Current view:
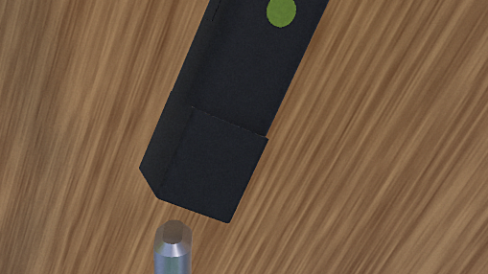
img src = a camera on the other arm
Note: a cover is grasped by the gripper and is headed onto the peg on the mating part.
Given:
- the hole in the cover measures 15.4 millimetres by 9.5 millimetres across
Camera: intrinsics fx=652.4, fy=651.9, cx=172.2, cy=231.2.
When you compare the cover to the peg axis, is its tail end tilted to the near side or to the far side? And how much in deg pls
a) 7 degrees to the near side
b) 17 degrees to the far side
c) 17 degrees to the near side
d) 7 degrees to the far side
b

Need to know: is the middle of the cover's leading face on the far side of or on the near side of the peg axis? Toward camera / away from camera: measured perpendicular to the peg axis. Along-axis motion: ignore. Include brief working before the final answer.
Leading end at (181, 194), peg at (173, 231)
Gap along the axis ≈ 11.0 mm
Pushed straight on, it lands at (181, 238)
Its miss has a component of 7.2 px to the near side
Scale that way ≈ 2.44 px/mm
Offset = 7.2 / 2.44 = 3.0 mm
Answer: near side

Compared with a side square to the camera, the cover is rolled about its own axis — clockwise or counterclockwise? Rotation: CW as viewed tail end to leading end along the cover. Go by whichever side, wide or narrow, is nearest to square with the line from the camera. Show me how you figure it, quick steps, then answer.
Across its leading end, its midline runs from (145, 181) to (215, 207)
Square to the camera, that would run from (145, 179) to (217, 210)
So it's rolled about 19° counterclockwise
Answer: counterclockwise

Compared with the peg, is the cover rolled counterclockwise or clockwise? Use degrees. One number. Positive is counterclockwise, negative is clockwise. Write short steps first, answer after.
Across its leading end, its midline runs from (145, 181) to (215, 207)
Matched to the peg, that would run from (145, 179) to (217, 210)
So it's rolled about 14° counterclockwise
Answer: +14

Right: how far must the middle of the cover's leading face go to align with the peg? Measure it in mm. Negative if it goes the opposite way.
-1.7

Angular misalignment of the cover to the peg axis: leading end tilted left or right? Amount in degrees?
left, 23 degrees

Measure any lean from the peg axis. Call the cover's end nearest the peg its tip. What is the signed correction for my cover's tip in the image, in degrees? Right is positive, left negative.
23°
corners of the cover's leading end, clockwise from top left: (137, 167), (202, 192), (230, 225), (155, 198)
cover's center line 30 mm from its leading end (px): (241, 59)
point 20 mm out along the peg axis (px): (173, 149)
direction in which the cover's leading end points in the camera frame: [-0.39, 0.88, 0.25]
